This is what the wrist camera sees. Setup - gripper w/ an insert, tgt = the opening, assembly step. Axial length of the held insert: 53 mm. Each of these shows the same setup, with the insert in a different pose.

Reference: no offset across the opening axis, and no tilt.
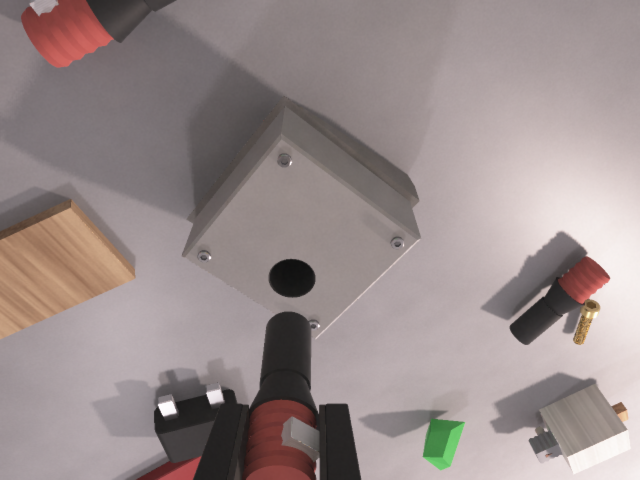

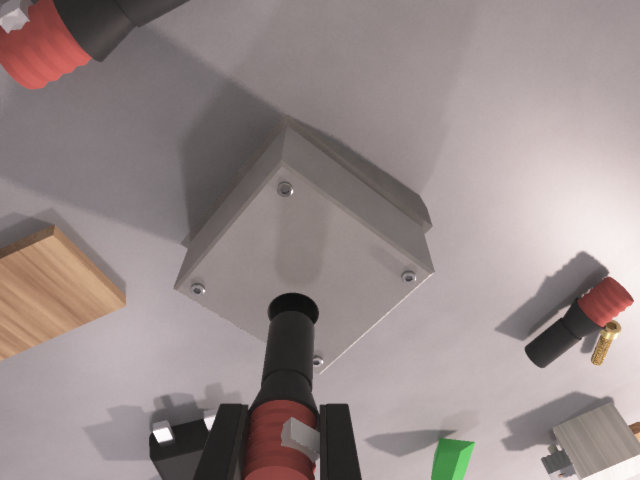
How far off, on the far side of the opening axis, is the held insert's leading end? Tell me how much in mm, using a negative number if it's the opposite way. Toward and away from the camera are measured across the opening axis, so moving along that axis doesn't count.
-0.6
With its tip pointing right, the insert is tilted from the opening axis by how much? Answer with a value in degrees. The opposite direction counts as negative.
1
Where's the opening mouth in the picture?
(293, 313)

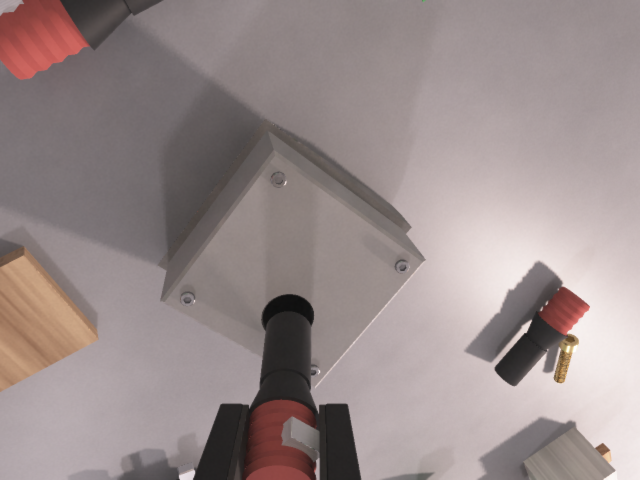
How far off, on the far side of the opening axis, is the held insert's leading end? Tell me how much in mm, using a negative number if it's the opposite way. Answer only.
2.6
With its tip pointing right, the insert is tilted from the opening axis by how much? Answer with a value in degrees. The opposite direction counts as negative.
10
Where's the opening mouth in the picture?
(287, 317)

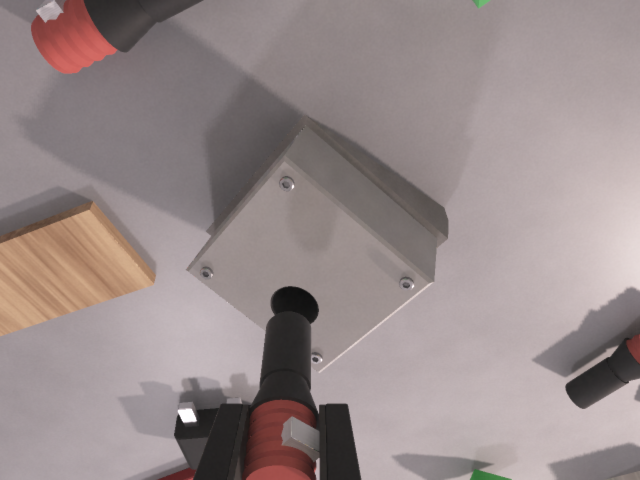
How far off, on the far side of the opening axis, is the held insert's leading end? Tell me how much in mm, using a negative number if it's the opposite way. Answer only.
-2.0
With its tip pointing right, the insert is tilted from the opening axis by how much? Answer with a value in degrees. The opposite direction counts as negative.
-12
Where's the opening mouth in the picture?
(294, 307)

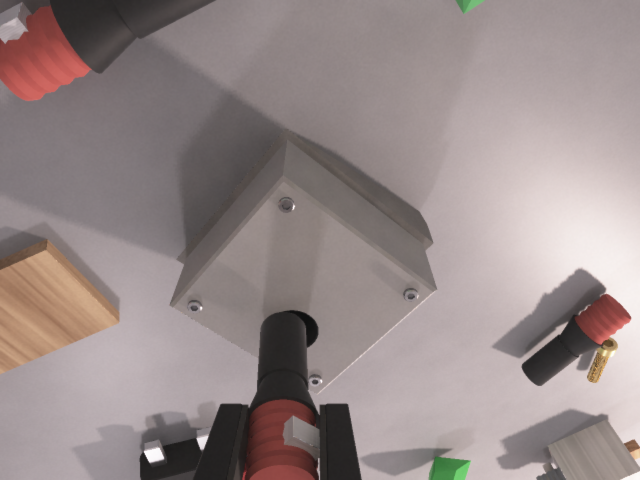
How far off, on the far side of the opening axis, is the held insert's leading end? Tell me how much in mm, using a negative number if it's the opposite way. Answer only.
-2.0
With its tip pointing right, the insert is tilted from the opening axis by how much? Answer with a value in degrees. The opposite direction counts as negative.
-2
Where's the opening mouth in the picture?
(292, 331)

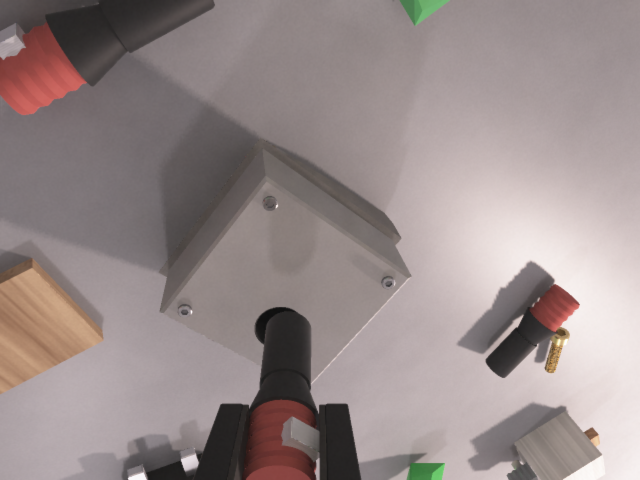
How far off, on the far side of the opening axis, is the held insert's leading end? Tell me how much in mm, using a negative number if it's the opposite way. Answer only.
-6.1
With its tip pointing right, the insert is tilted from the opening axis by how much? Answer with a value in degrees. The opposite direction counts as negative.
7
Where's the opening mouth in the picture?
(279, 327)

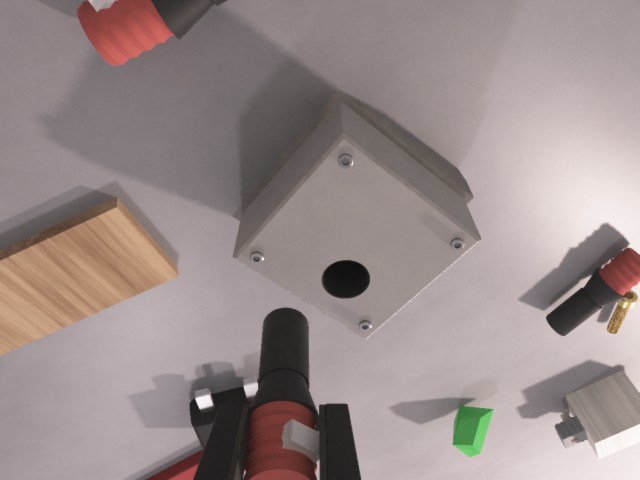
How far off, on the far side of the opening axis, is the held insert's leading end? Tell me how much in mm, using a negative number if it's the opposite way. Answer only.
0.1
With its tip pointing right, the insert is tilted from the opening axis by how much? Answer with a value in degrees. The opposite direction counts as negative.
-1
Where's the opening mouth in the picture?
(345, 279)

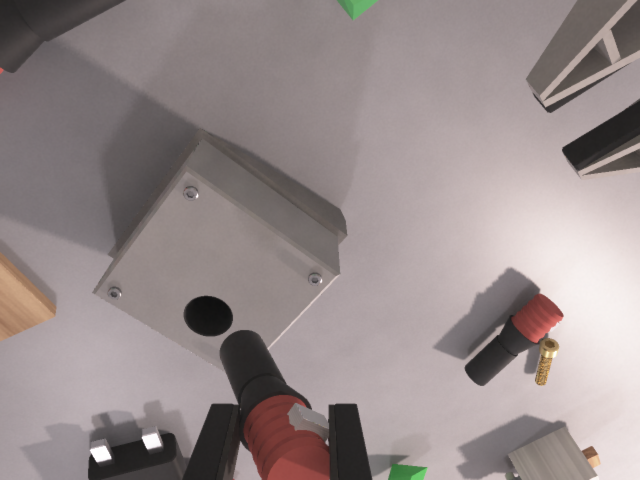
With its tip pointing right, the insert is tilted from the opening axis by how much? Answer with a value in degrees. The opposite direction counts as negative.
-18
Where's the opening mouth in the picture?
(208, 316)
